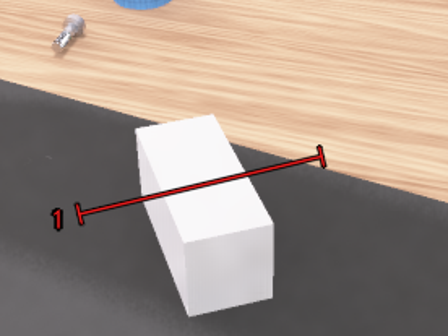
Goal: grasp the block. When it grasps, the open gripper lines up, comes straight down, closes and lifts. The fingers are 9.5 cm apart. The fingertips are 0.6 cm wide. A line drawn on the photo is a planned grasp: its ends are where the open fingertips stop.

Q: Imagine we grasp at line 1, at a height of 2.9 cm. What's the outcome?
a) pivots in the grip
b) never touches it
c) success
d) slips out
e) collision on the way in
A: c
